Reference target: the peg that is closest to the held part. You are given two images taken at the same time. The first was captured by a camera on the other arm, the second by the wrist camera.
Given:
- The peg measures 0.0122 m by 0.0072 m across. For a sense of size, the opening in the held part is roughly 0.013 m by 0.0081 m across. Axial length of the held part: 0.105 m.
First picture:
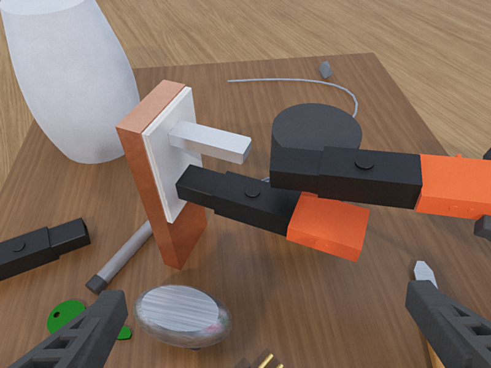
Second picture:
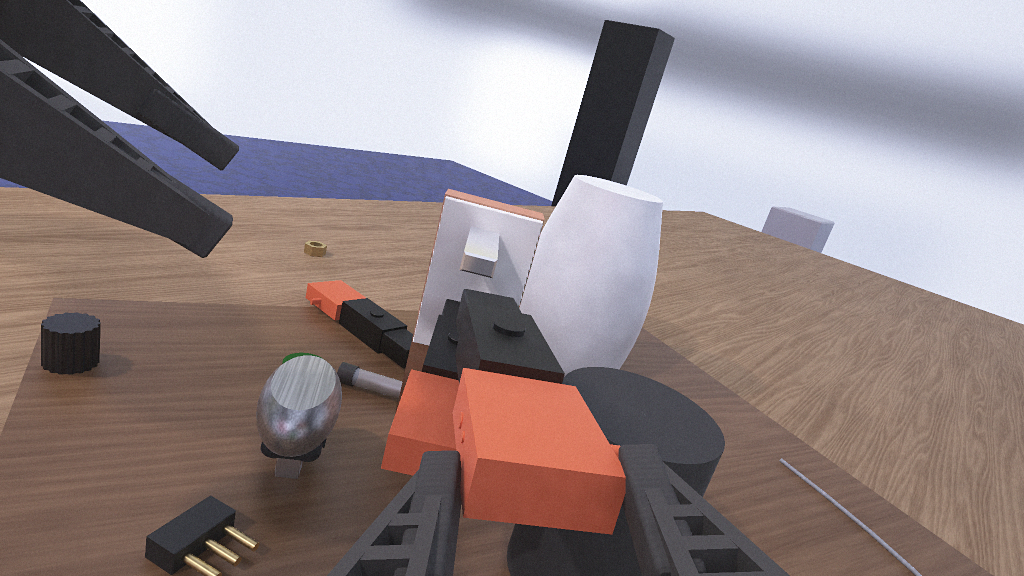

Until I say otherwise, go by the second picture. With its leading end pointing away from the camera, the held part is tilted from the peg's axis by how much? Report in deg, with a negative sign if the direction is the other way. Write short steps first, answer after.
If it were straight, the held part would be seen about 22° from end-on
It's seen about 18° from end-on
Its back end leans 22 - 18 = 4° nearer to the camera, so its leading end points further from the camera
Answer: +4
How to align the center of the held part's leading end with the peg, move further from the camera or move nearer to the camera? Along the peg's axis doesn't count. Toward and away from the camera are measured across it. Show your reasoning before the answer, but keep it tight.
The second picture: leading end at [485, 311], peg at [478, 265]
The first picture: leading end at [273, 166], peg at [247, 151]
Let g be the gap along the axis, d the offset away from the second picture's camera, and s the offset to the right in the second picture
s ≈ 4.6 mm
In the second picture it looks 15.0 mm out along the axis: 0.29 g + 0.95 d - 0.04 s = 15.0
In the first picture it looks 15.1 mm out along the axis: 0.96 g + 0.22 d + 0.18 s = 15.1
Solving: g = 12.0 mm, d = 12.3 mm
Answer: Nearer
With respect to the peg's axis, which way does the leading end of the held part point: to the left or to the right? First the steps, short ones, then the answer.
Leading end at [485, 311]
50 mm back along its center line: [504, 369]
If it were straight, that would be at [477, 381]
The difference has a component of 25.0 px to the right
At about 3.85 px/mm, that's 25.0 / 3.85 = 6.5 mm
Its back end leans asin(6.5 / 50) = 7° that way, so its leading end points to the left
Answer: Left
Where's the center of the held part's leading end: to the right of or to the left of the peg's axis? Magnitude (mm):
Right, 4.6 mm
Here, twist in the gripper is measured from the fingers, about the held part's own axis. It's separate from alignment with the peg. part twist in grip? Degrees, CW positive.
+16°
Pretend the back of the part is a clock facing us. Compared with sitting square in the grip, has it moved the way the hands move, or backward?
It has moved the way the hands move, 16°.
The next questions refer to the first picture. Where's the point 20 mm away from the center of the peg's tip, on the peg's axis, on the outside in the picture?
[286, 161]
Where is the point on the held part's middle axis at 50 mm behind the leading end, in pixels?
[376, 177]
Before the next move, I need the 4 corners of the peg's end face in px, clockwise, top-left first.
[251, 140], [251, 148], [243, 162], [242, 154]
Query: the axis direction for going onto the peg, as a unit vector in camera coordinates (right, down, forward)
[-0.93, -0.27, 0.25]
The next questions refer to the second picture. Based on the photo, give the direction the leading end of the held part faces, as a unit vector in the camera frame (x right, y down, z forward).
[-0.14, -0.26, 0.95]
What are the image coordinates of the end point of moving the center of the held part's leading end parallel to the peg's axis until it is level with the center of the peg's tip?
[486, 299]
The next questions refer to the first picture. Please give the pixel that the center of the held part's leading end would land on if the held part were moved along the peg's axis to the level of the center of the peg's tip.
[251, 160]
